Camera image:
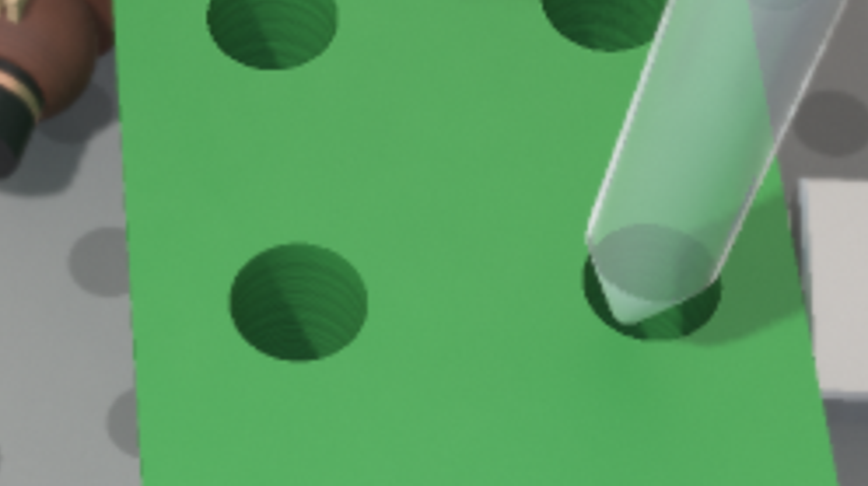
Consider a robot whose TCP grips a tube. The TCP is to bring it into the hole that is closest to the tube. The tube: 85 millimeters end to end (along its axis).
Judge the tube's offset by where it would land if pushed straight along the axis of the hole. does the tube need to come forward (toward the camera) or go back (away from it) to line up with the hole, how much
back, 3.8 mm
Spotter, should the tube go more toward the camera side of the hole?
No
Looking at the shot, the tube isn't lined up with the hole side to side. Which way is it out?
Left
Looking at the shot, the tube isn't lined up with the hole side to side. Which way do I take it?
Right
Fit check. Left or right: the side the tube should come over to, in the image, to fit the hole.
Right
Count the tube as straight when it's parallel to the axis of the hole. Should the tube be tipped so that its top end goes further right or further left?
left
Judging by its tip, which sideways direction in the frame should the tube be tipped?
Right
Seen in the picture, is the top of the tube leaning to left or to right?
right
